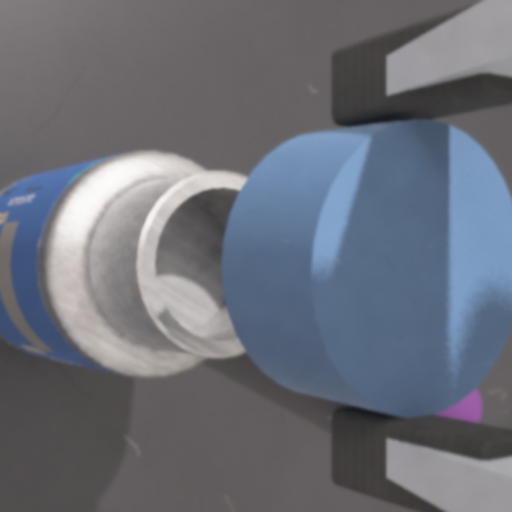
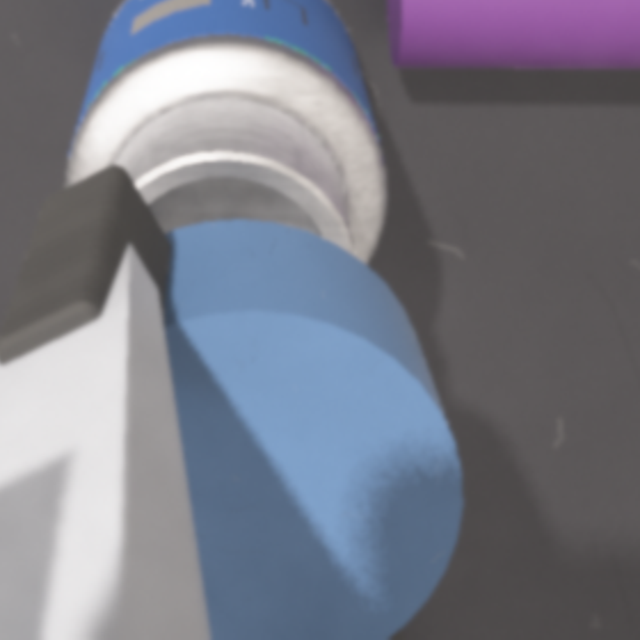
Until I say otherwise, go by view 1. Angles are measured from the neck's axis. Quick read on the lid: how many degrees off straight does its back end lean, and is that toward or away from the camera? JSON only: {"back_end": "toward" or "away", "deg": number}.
{"back_end": "away", "deg": 2}
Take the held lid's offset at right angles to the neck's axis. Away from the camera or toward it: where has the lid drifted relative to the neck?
Away from it
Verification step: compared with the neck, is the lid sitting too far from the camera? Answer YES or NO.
YES
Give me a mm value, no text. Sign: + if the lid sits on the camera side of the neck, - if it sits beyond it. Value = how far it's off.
-1.4
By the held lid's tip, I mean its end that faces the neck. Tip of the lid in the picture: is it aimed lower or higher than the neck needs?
higher
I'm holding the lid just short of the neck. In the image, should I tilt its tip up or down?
Down
